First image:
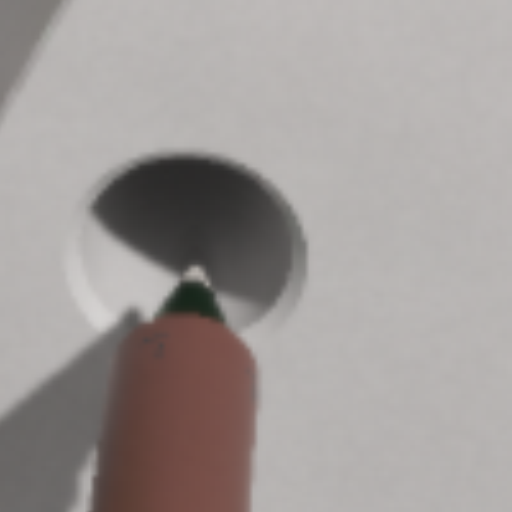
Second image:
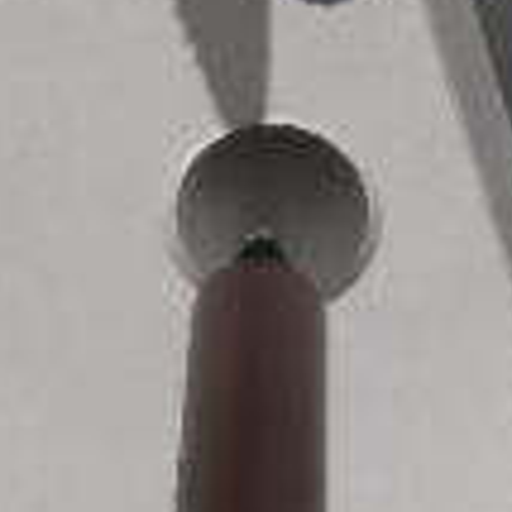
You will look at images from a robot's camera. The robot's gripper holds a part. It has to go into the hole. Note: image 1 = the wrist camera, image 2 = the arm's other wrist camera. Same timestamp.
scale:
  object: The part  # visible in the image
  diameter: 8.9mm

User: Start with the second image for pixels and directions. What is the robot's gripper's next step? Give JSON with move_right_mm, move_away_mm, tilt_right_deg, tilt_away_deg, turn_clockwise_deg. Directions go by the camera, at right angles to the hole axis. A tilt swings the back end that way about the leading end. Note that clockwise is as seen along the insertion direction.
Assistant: {"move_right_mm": 0.6, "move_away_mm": -0.4, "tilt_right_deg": 0, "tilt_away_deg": 0, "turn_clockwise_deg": 0}
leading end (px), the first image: (195,272)
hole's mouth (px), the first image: (185,258)
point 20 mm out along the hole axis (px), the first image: (165,430)
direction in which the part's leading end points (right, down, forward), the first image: [0.06, -0.42, 0.90]
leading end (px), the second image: (262,233)
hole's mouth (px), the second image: (271,218)
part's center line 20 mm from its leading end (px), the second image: (256,376)
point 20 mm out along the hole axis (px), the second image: (266,359)
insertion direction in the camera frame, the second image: [-0.01, -0.30, 0.95]
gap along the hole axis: 1.4 mm
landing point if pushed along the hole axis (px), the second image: (263,223)
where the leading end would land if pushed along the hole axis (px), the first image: (196,260)
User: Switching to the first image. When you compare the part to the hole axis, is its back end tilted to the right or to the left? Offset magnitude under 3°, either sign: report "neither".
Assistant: neither
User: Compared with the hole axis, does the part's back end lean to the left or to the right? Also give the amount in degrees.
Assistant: 0°
